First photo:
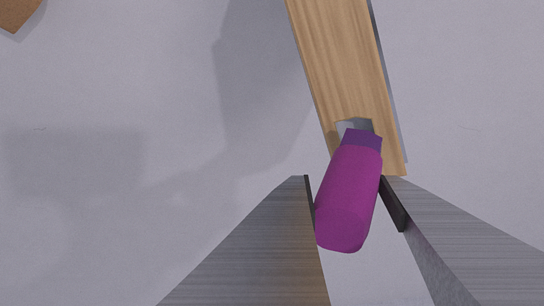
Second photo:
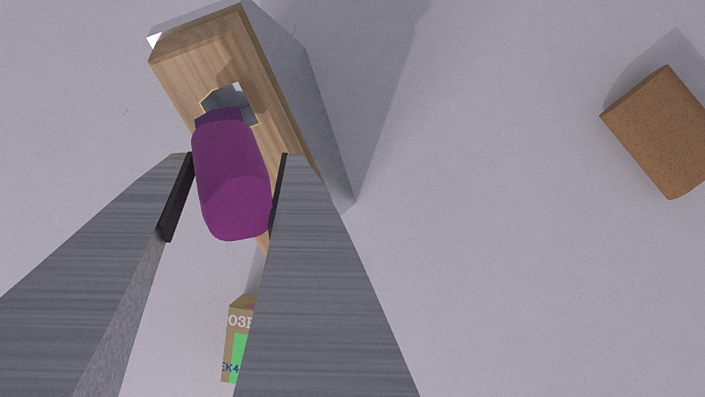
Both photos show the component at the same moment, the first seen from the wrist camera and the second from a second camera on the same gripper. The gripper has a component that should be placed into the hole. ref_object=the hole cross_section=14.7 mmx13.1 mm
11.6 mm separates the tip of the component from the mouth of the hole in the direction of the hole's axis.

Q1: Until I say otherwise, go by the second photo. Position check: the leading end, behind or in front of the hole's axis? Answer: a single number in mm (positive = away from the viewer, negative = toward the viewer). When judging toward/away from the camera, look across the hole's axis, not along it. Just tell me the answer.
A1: 1.1
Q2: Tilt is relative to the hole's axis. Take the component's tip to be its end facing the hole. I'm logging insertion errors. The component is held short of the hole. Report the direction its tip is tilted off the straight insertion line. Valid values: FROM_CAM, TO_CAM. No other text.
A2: FROM_CAM
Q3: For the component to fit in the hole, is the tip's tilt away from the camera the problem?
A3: Yes
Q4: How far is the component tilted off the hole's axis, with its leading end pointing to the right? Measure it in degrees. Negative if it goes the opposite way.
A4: -9.0
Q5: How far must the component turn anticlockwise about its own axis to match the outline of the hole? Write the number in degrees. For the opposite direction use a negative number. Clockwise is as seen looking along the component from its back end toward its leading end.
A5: 17.9
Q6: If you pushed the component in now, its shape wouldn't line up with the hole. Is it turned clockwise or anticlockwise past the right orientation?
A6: It's turned clockwise past it.
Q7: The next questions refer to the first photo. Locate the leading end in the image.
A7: [363, 147]
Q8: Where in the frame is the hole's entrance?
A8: [357, 135]
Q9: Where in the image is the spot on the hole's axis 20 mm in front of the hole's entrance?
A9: [359, 158]
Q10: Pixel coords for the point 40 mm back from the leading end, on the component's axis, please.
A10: [340, 219]
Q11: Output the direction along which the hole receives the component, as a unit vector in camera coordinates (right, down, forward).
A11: [0.12, -0.42, 0.90]
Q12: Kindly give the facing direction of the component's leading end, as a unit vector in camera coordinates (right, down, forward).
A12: [0.32, -0.52, 0.79]
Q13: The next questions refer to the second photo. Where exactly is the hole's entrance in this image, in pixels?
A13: [228, 110]
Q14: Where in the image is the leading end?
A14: [219, 132]
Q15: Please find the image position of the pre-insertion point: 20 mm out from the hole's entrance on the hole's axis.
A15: [222, 146]
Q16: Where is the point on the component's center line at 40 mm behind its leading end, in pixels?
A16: [236, 198]
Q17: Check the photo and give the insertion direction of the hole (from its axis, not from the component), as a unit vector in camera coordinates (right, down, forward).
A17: [-0.08, -0.60, 0.79]
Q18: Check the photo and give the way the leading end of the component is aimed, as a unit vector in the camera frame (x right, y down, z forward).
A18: [-0.28, -0.47, 0.84]
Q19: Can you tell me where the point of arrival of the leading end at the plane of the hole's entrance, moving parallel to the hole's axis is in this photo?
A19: [223, 112]
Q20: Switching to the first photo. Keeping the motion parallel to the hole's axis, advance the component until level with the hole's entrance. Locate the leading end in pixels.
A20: [361, 134]
